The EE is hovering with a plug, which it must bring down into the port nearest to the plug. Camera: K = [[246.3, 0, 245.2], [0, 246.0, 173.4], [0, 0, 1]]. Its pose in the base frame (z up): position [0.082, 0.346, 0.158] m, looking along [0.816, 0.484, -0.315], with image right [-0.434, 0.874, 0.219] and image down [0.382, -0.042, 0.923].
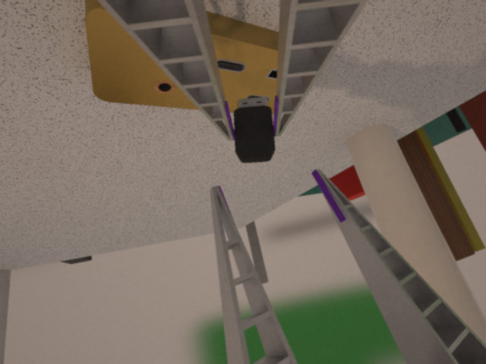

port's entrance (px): (230, 66)
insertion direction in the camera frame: [-0.22, -0.92, 0.32]
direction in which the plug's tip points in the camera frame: [-0.05, -0.95, 0.32]
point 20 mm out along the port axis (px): (236, 89)
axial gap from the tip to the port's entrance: 29.2 mm
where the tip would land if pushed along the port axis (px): (242, 65)
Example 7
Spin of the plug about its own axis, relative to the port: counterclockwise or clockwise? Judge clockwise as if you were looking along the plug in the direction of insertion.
counterclockwise
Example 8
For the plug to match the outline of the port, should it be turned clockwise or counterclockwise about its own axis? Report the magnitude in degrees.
31 degrees clockwise
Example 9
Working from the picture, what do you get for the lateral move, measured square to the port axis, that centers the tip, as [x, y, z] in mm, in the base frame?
[2.0, -8.4, 0.0]
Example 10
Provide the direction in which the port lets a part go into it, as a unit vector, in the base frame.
[0.00, 0.00, -1.00]
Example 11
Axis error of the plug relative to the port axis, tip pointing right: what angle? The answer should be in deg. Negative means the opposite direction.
10
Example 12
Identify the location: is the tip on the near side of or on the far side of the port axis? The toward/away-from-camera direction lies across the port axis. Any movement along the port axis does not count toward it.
far side
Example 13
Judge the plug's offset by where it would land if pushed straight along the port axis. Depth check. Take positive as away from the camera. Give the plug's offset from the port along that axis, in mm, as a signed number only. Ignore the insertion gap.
+3.2
